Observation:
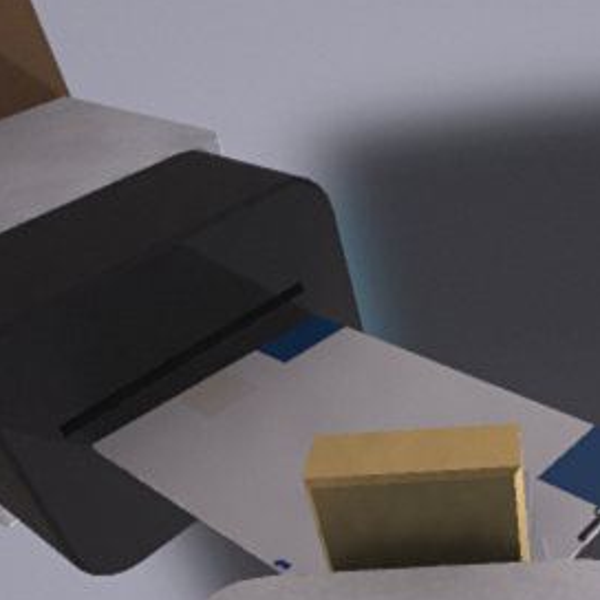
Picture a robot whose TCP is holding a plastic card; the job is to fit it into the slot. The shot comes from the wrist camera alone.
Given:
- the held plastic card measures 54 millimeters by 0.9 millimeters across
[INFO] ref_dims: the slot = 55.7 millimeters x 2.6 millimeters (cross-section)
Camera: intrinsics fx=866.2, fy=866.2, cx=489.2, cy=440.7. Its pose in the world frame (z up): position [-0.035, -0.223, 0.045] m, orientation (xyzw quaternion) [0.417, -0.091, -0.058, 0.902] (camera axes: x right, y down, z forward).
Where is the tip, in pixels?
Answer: (214, 375)
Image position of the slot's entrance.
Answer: (193, 352)
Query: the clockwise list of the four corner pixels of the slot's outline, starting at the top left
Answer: (59, 426), (300, 281), (303, 292), (65, 438)
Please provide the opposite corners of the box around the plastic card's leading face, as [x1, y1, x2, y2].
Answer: [98, 317, 312, 444]
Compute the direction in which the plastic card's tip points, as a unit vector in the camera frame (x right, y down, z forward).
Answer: [-0.77, -0.34, 0.54]
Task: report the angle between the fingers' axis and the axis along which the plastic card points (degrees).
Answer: 51°
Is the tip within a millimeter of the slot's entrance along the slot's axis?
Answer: yes
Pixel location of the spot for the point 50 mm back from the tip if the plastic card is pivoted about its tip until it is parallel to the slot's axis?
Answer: (394, 464)
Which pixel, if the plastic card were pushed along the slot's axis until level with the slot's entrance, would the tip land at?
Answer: (214, 375)
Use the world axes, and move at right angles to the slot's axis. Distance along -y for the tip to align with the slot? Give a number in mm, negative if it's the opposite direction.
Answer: -2.0
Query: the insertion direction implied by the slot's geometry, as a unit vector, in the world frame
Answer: [-0.88, -0.48, 0.00]
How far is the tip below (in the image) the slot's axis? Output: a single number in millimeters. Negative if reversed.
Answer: 2.2
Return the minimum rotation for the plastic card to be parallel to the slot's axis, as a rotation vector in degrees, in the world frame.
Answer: [0, 1, 0]
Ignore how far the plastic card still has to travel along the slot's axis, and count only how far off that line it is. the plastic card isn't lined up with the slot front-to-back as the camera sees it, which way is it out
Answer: back, away from the camera
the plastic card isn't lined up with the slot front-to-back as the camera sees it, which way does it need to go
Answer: forward, toward the camera
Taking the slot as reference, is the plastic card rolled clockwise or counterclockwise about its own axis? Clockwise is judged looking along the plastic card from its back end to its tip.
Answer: clockwise
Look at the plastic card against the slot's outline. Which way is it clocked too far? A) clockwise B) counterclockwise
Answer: A
